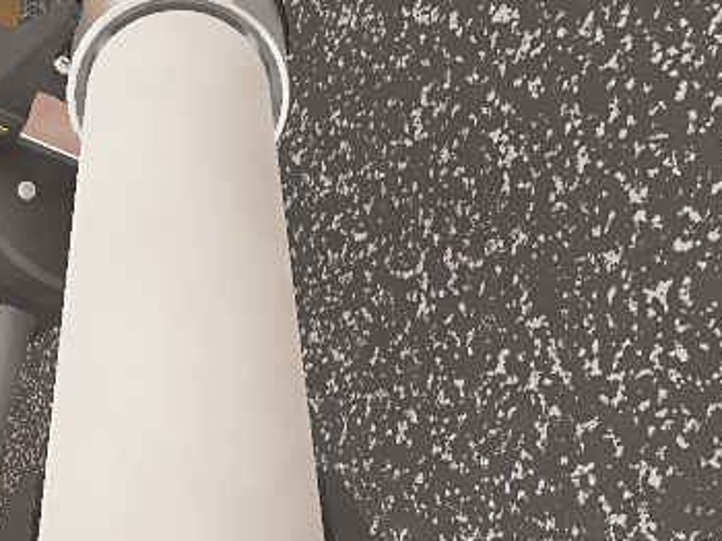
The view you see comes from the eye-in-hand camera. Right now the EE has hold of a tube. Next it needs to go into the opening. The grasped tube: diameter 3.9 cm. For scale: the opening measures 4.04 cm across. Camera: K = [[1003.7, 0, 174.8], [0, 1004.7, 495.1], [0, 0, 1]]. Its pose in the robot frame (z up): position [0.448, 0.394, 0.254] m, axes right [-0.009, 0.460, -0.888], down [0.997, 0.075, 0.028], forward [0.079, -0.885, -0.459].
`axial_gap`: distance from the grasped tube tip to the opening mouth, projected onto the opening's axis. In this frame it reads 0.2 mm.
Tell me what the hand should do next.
It's lined up and straight, so push it straight in.

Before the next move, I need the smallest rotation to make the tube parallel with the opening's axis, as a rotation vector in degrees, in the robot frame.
[0, 0, 0]

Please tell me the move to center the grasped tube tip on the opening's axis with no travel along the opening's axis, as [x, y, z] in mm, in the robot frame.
[0.0, 0.0, -0.1]

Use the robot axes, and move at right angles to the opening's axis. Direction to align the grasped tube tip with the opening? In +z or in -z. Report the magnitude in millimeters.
0.1 mm -z

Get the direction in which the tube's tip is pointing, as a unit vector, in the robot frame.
[-0.71, -0.63, -0.31]

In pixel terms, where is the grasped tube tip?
[178, 102]

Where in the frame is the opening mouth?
[178, 102]

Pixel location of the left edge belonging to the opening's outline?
[84, 103]

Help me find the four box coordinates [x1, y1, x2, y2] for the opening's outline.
[84, 7, 272, 185]

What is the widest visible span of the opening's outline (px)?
189

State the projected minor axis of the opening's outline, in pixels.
177

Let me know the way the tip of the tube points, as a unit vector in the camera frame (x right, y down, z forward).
[0.00, -0.77, 0.64]

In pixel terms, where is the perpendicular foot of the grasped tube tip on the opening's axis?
[178, 103]

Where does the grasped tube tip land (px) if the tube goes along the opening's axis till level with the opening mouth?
[178, 102]

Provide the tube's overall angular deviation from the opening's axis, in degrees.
0.2
